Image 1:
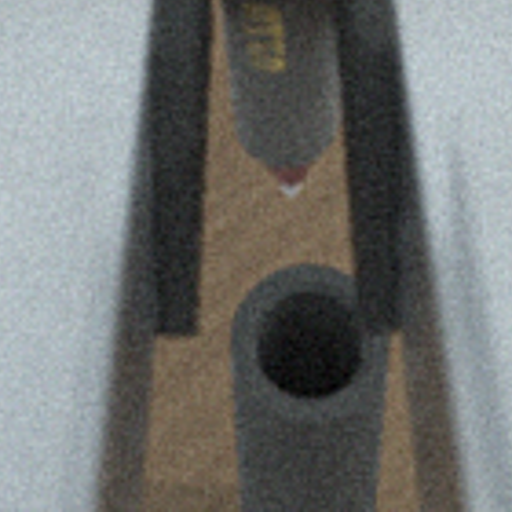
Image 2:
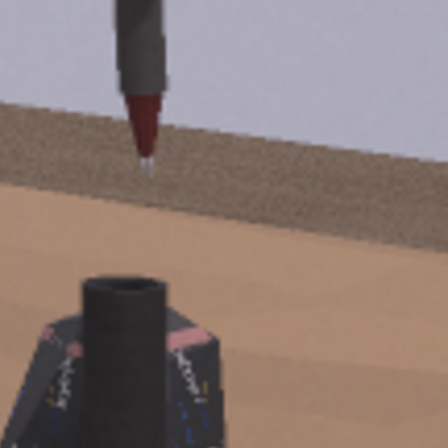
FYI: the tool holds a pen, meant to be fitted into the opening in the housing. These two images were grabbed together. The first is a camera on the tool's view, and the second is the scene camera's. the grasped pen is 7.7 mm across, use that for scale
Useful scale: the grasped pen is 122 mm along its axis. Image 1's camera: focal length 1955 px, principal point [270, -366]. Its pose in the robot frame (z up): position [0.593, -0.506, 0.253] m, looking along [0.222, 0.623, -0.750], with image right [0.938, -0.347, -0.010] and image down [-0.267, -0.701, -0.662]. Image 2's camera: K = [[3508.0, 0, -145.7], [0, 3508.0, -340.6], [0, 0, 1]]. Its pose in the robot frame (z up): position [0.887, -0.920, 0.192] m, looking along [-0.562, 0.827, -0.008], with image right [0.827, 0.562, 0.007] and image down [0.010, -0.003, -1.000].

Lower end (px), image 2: [147, 177]
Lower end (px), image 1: [291, 191]
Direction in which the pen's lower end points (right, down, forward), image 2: [0.05, 1.00, 0.02]
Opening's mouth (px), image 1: [309, 341]
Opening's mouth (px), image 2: [124, 283]
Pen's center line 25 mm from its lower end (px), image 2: [139, 18]
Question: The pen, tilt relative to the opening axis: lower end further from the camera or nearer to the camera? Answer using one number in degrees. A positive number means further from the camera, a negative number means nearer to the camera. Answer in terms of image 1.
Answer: +3
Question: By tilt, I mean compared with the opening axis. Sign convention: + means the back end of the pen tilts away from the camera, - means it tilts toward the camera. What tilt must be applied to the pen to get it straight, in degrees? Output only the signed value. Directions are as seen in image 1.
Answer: +3
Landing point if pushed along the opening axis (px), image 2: [146, 278]
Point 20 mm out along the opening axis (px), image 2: [125, 155]
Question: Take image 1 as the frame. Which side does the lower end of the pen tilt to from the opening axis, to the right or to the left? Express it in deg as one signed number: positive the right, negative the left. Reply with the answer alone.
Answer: +1
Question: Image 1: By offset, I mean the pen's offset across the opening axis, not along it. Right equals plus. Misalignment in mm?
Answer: -1.6 mm
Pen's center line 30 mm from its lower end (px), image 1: [279, 16]
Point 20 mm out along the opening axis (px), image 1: [311, 238]
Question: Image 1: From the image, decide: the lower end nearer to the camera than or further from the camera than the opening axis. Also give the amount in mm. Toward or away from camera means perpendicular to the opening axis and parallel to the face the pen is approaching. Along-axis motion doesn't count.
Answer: Further, 5.8 mm
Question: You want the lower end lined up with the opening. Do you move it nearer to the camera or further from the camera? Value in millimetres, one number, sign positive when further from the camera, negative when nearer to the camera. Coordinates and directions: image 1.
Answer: -5.8
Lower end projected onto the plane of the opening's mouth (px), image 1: [291, 273]
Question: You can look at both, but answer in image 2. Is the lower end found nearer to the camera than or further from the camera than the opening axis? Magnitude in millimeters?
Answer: Further, 4.9 mm
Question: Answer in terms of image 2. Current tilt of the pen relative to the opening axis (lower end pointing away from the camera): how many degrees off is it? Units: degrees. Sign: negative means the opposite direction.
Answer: +1
